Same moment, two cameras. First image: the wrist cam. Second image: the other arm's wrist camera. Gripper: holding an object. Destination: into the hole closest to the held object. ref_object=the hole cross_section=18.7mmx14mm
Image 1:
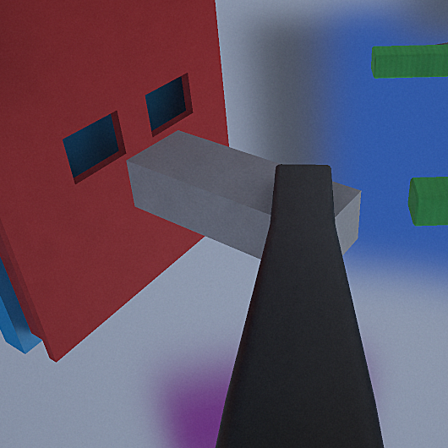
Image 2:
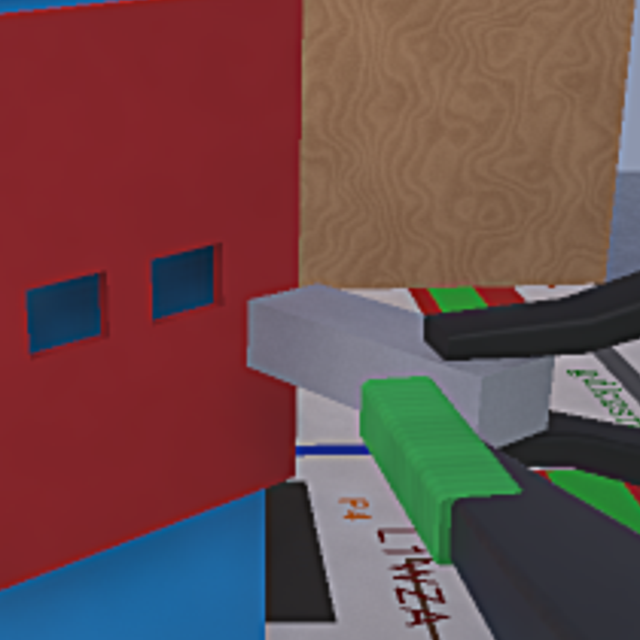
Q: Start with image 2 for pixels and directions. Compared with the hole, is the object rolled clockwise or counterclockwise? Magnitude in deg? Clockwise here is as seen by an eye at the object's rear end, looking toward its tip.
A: clockwise, 2°

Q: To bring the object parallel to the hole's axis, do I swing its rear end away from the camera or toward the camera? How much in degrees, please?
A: 0°

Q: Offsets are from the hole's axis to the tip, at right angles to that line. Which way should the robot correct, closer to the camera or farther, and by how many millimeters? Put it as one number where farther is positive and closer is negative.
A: -3.6 mm

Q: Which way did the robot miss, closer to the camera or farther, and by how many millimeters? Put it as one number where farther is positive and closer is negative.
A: +3.6 mm
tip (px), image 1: [156, 167]
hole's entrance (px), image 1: [96, 146]
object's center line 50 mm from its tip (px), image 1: [332, 233]
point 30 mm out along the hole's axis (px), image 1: [180, 178]
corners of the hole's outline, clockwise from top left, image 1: [62, 139], [117, 110], [126, 153], [75, 184]
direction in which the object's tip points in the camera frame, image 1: [-0.85, -0.30, 0.43]
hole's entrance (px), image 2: [188, 283]
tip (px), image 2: [283, 324]
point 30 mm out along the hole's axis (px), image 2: [291, 318]
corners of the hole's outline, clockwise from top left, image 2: [150, 259], [222, 242], [223, 306], [152, 326]
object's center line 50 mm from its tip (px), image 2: [505, 400]
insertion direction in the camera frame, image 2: [-0.55, -0.26, 0.80]
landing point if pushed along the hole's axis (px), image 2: [198, 295]
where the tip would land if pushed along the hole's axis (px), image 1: [86, 141]
